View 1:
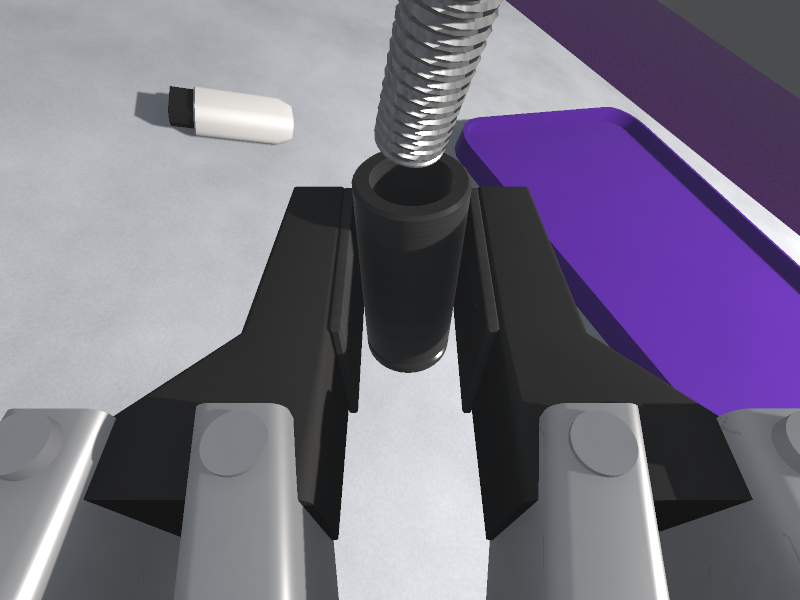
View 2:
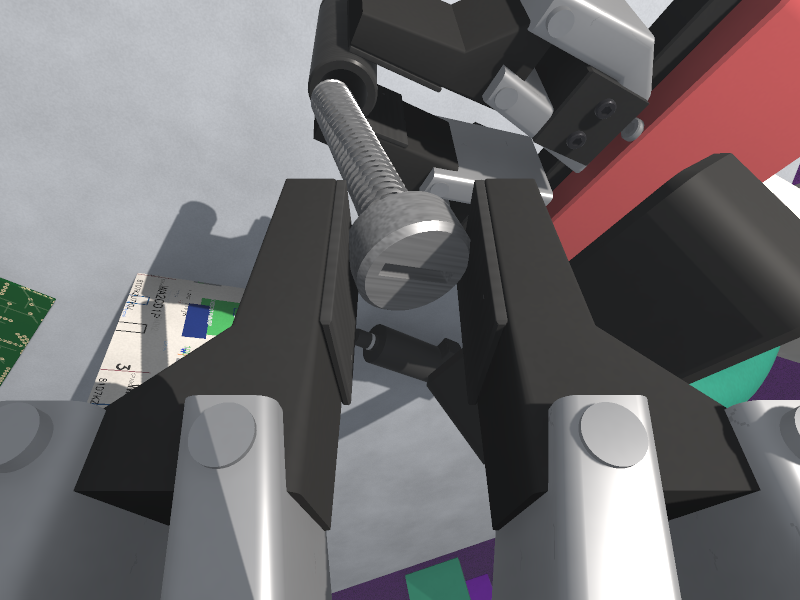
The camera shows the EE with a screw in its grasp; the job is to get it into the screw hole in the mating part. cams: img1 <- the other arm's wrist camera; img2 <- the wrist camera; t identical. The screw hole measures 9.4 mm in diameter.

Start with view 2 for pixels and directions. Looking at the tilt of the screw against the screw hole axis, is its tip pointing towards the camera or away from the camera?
away
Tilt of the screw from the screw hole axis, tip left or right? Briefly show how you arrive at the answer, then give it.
Tip at [331, 99]
30 mm back along its center line: [378, 195]
If it were straight, that would be at [320, 213]
The difference has a component of 56.0 px right
At about 6.92 px/mm, that's 56.0 / 6.92 = 8.1 mm
Its rear end leans asin(8.1 / 30) = 16° that way, so its tip points left
Final answer: left
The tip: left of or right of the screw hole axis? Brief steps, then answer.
Tip at [331, 99], screw hole at [342, 93]
Gap along the axis ≈ 3.3 mm
Pushed straight in, it lands at [331, 90]
Its miss has a component of 11.1 px left
Scale that way ≈ 5.35 px/mm
Offset = 11.1 / 5.35 = 2.1 mm
Final answer: left
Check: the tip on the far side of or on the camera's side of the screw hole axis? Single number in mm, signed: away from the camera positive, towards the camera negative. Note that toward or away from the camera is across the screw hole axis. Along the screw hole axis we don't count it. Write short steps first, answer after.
View 2: tip at [331, 99], screw hole at [342, 93]
View 1: tip at [409, 140], screw hole at [411, 178]
Let g be the gap along the axis, d the offset away from view 2's camera, and s the offset to the right in view 2
s ≈ -2.1 mm
In view 2 it looks 1.3 mm out along the axis: 0.5 g + 0.87 d + 0.02 s = 1.3
In view 1 it looks 3.9 mm out along the axis: 0.81 g - 0.18 d - 0.56 s = 3.9
Solving: g = 3.3 mm, d = -0.3 mm
Final answer: -0.3
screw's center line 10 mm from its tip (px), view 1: [433, 55]
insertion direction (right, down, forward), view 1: [0.00, 0.62, 0.78]
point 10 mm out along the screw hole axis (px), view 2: [340, 124]
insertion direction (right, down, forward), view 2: [-0.04, -0.82, 0.57]
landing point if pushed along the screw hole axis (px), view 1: [409, 167]
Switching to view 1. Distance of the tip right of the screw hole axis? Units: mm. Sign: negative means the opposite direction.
-0.3
